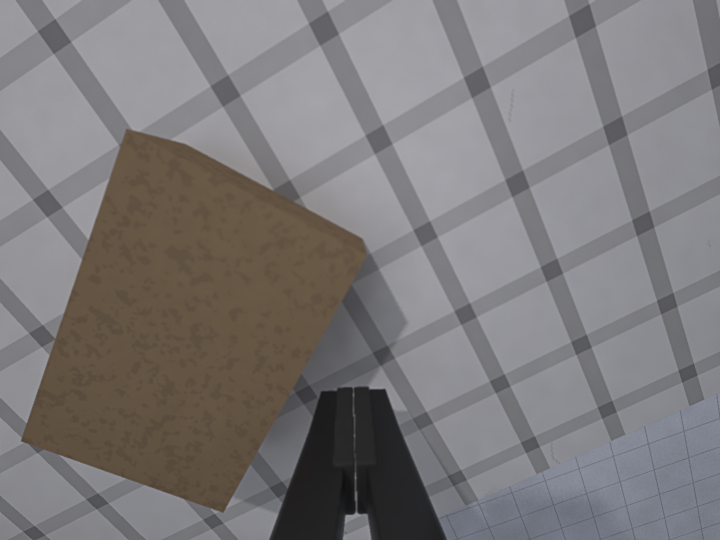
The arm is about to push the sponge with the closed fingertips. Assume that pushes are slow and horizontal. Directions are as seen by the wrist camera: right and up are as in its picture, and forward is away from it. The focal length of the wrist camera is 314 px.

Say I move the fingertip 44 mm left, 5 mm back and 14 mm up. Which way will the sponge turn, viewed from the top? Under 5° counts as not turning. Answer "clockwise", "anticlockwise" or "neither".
clockwise
